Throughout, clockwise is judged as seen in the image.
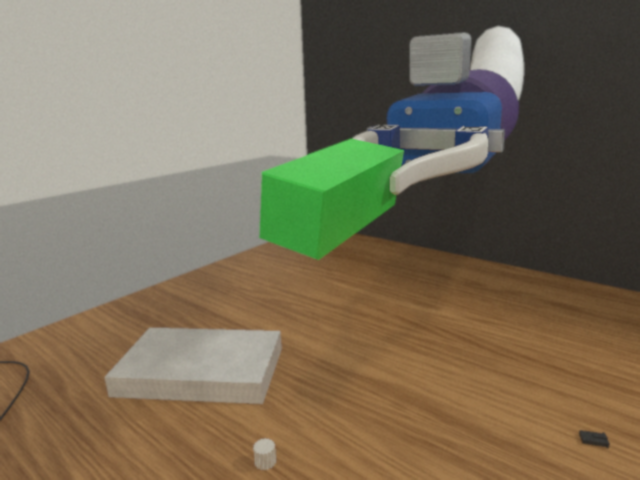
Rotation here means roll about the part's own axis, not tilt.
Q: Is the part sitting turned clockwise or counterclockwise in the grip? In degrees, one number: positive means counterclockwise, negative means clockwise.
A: -10
